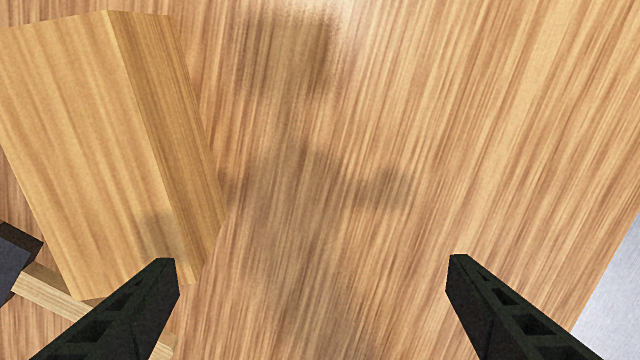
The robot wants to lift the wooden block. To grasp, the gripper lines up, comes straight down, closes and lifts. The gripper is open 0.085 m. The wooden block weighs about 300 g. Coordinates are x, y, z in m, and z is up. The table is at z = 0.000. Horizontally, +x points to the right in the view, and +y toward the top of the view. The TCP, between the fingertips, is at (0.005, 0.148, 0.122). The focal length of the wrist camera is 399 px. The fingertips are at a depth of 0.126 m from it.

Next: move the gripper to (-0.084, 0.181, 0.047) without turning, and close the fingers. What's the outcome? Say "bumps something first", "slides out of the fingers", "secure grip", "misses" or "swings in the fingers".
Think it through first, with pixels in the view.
Open fingertips: (22, 120) and (210, 119)
Their height above the table: 0.047 m
Way in: clear.
The fingers overlap it by 0.026 m from their tips.
Width at the pads: 0.059 m
Once gripped, the pads press on it about 5° from head-on.
Weight: about 300 g
Center of mass: (126, 149), 0.017 m horizontally from the middle of where it's gripped
The pads can hold that.
Answer: secure grip
